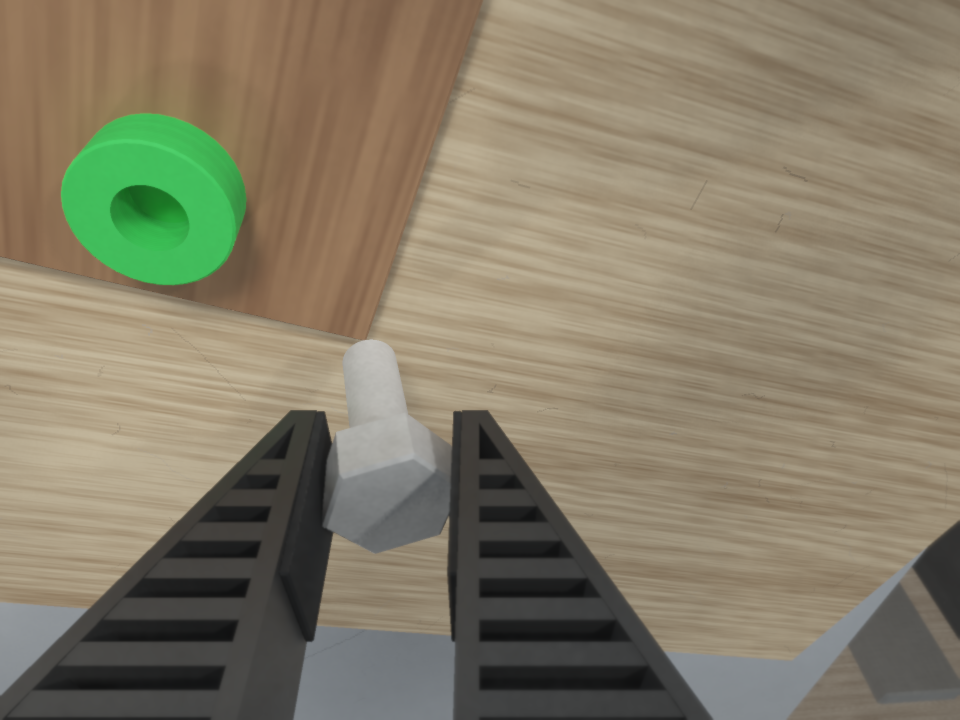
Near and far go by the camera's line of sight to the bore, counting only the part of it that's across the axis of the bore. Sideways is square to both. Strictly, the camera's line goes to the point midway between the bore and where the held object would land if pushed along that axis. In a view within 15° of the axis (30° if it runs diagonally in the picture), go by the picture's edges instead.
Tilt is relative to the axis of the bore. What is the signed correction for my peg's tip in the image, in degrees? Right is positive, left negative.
6°
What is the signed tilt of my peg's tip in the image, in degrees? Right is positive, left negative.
-6°
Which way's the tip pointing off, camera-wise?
Away from the camera.
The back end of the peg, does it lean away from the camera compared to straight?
No
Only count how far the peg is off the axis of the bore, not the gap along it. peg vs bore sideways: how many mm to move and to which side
36.4 mm, left
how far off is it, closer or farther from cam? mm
farther, 15.5 mm
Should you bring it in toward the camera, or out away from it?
In toward the camera
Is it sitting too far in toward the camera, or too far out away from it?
Too far out away from it
